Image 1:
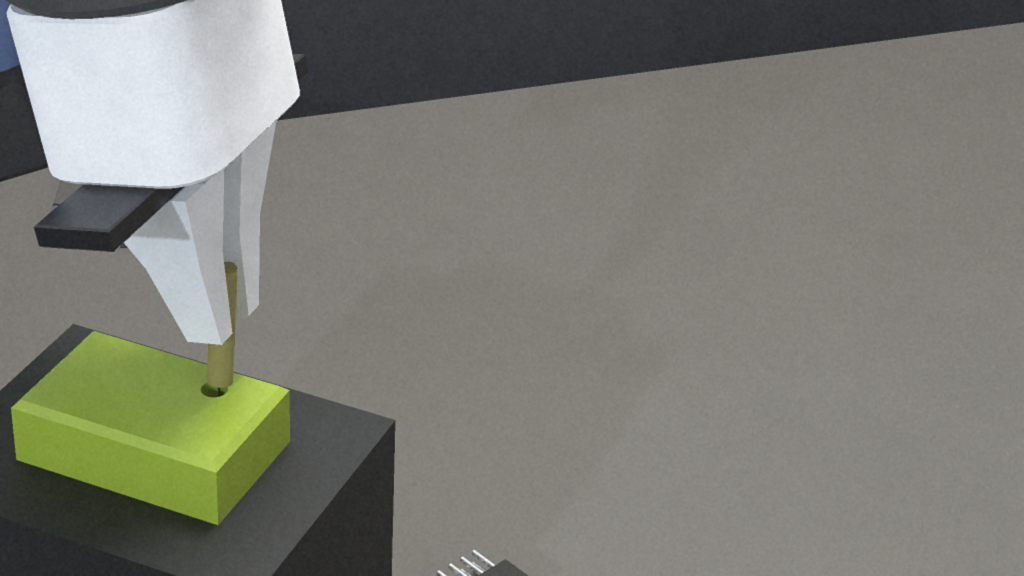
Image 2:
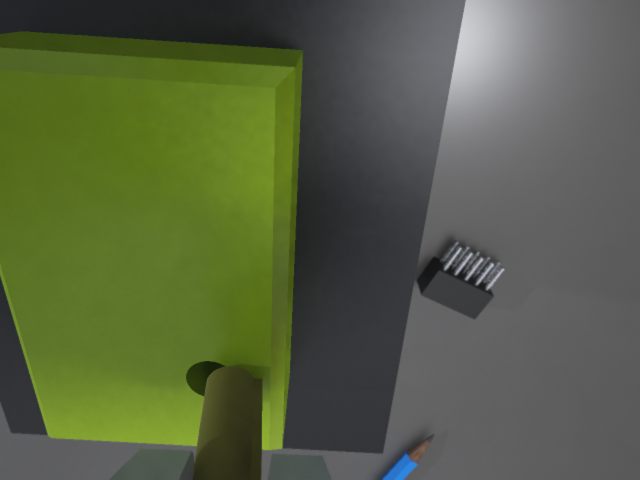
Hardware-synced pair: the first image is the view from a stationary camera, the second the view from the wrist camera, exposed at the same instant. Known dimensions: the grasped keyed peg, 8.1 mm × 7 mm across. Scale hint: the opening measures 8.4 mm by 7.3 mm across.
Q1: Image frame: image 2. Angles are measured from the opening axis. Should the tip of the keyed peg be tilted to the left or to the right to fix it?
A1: The tip should be tilted to the right.
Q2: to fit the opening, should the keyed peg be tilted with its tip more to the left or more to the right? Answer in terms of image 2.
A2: right
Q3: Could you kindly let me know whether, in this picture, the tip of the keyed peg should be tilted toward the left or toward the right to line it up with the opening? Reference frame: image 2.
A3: The tip should be tilted toward the right.
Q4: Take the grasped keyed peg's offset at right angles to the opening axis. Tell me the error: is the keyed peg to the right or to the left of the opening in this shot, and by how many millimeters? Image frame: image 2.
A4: To the right, 3 millimeters
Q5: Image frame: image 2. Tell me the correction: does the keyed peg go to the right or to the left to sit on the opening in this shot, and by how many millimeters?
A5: To the left, 3 millimeters
